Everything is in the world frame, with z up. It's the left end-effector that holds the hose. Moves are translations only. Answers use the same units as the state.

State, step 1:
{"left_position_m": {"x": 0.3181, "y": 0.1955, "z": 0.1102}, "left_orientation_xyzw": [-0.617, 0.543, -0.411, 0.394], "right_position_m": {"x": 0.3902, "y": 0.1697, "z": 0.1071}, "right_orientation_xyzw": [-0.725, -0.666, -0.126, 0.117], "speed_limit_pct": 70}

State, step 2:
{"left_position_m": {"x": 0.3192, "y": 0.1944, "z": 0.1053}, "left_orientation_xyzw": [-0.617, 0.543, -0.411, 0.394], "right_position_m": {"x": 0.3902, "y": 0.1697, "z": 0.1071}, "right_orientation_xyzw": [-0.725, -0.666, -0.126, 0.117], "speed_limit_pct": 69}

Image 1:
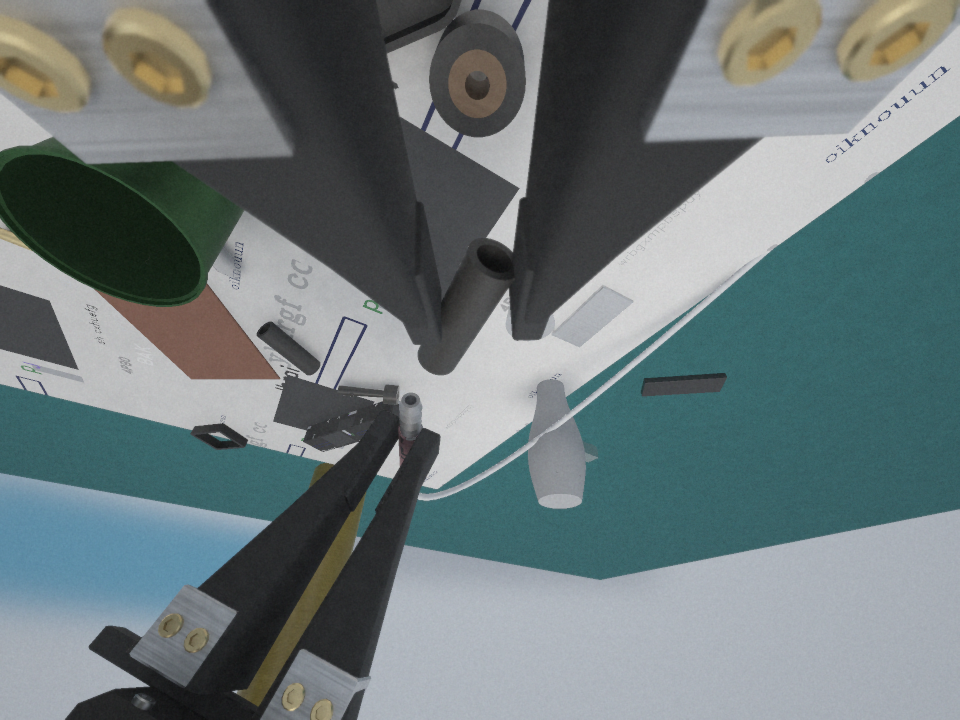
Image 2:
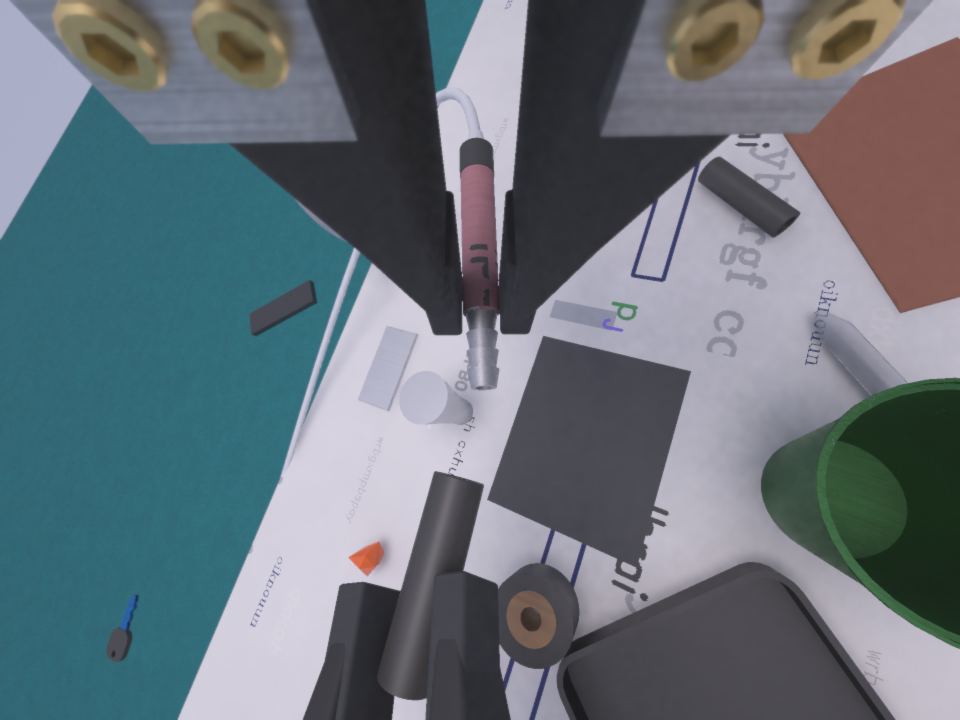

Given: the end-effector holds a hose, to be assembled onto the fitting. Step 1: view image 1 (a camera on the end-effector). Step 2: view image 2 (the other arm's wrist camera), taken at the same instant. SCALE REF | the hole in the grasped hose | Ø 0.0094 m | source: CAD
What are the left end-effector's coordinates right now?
{"x": 0.3192, "y": 0.1944, "z": 0.1053}
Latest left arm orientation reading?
[-0.617, 0.543, -0.411, 0.394]
